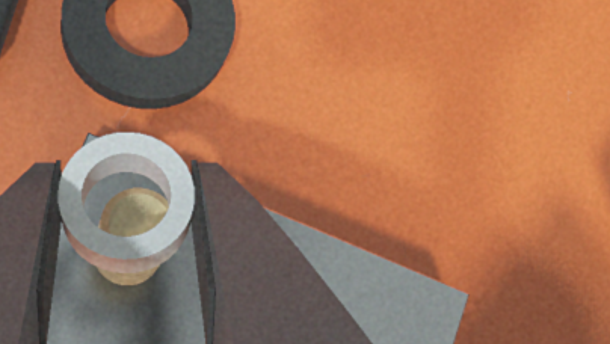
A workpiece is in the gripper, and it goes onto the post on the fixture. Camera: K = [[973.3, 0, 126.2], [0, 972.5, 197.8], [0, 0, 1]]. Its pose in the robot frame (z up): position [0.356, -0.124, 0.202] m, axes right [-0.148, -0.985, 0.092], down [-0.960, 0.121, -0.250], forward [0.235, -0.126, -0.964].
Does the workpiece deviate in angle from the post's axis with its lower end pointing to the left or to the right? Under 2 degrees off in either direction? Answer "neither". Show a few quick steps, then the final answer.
Lower end at (126, 211)
10 mm back along its center line: (126, 189)
If it were straight, that would be at (131, 196)
The difference has a component of 5.7 px to the left
At about 6.21 px/mm, that's 5.7 / 6.21 = 0.9 mm
Its top leans asin(0.9 / 10) = 5° that way, so its lower end points to the right
Answer: Right
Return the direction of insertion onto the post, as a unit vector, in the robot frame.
[0.00, 0.00, -1.00]
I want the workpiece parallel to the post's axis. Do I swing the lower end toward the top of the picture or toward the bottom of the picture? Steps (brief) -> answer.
Lower end at (126, 211)
10 mm back along its center line: (126, 189)
If it were straight, that would be at (131, 196)
The difference has a component of 7.1 px toward the top of the picture
At about 6.02 px/mm, that's 7.1 / 6.02 = 1.2 mm
Its top leans asin(1.2 / 10) = 7° that way, so its lower end points toward the bottom of the picture
Answer: Up
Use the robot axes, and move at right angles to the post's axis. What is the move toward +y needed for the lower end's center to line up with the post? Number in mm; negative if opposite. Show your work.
Move to the right ≈ 2.9 mm, along [-0.15, -0.99, 0.00]
Move toward the bottom of the picture ≈ 0.8 mm, along [-0.99, 0.15, 0.00]
y: 2.9 × -0.99 + 0.8 × 0.15 = -2.8 mm
Answer: -2.8
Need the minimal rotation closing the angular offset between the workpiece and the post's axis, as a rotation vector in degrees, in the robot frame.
[4, -7, 0]
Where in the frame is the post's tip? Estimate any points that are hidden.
(139, 223)
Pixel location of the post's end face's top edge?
(139, 193)
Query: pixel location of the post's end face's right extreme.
(170, 224)
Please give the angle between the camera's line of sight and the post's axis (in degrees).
14
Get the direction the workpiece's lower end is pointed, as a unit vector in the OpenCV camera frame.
[0.00, 0.36, 0.93]
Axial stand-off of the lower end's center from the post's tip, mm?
Hard to tell from nearly end-on: about 0 to 16 mm. A look from the side would help.
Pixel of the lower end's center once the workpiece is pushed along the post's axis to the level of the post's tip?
(123, 219)
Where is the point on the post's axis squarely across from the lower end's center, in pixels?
(143, 216)
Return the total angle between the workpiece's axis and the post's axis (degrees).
9
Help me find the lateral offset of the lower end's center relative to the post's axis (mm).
3.0
